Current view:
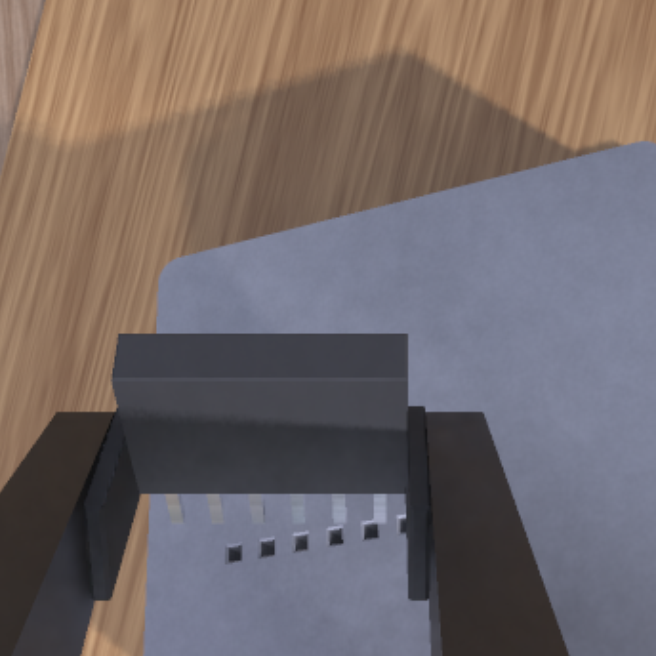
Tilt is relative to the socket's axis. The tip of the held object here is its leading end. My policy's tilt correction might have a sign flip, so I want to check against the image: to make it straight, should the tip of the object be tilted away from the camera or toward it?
The tip should be tilted toward the camera.
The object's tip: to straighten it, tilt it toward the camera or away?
Toward, by 15°.
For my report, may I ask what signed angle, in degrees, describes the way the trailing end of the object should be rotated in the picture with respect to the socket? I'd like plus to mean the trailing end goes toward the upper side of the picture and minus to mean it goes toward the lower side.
-23°
